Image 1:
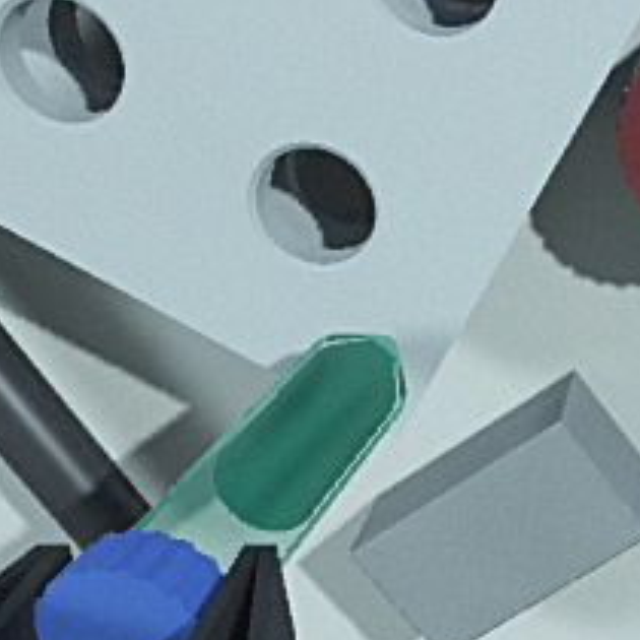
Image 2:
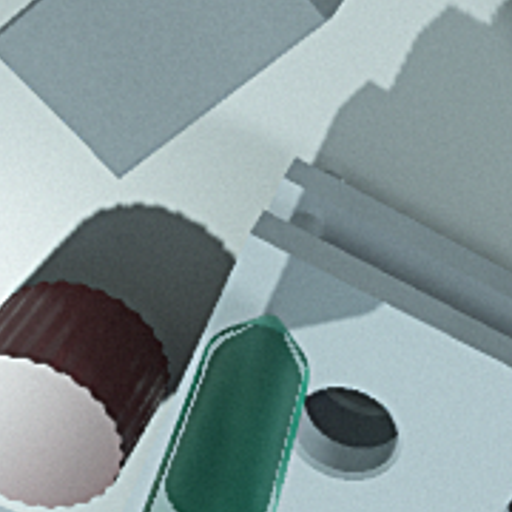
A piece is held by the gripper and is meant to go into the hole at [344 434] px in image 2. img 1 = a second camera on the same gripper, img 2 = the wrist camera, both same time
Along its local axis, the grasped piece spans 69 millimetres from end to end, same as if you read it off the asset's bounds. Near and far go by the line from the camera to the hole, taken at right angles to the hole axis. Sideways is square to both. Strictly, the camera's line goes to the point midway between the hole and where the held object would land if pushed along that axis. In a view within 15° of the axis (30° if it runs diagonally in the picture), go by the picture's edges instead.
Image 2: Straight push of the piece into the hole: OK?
Not yet. Swing the piece's back end 5° to the left and 4° away from the viewer, pivoting on its leading end. Move the piece 14.6 mm to the right and 12.1 mm away from the viewer. Then slide it straight in.
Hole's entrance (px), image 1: [314, 209]
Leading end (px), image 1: [385, 346]
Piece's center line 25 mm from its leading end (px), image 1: [312, 430]
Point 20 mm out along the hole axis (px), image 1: [266, 260]
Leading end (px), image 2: [270, 324]
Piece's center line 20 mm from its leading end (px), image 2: [245, 404]
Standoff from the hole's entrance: 0.3 mm
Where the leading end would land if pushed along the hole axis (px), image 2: [271, 323]
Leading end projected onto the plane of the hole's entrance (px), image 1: [385, 345]

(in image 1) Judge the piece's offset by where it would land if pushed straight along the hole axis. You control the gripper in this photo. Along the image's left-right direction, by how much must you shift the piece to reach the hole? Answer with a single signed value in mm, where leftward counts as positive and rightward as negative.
+6.7 mm

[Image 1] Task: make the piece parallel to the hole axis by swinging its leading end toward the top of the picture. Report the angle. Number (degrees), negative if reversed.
-1
